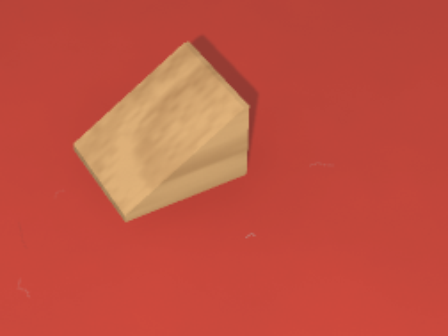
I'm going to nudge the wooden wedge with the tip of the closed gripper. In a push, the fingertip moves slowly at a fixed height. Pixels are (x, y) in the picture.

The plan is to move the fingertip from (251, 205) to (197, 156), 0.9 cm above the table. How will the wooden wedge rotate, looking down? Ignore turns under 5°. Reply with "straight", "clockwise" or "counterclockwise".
straight
